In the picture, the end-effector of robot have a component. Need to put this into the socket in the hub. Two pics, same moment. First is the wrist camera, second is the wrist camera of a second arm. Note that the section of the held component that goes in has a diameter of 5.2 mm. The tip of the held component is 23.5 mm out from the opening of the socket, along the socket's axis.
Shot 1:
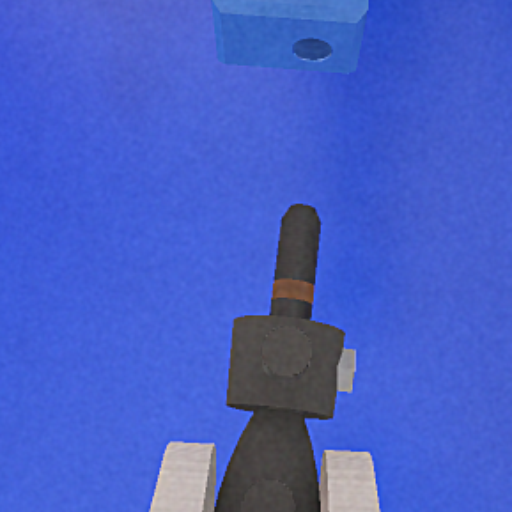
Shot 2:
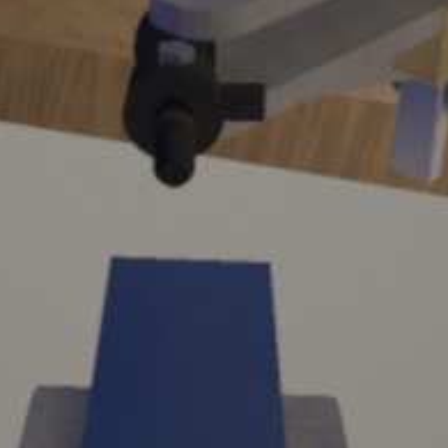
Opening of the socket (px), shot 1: (312, 50)
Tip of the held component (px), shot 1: (302, 208)
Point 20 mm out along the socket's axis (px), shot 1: (302, 179)
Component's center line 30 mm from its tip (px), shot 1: (275, 448)
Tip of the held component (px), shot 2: (174, 175)
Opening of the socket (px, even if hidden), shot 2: (179, 306)
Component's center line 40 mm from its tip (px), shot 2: (173, 46)
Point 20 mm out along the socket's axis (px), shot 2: (185, 194)
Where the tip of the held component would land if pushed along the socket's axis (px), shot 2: (165, 304)
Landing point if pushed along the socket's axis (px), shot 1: (313, 56)
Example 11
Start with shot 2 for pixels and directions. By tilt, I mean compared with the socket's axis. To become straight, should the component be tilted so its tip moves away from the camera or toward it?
It should be tilted so its tip moves away from the camera.
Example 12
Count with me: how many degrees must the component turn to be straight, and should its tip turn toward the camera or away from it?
2 degrees, away from the camera.
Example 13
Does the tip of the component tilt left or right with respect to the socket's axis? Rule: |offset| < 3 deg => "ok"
ok
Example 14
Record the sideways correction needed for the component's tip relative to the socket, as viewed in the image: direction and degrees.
Left, 2°
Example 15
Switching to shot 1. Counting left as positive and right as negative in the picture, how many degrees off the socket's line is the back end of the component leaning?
2°
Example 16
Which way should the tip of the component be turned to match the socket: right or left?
Left
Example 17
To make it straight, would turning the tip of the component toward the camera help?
No
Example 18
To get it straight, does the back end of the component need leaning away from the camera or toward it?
Toward the camera
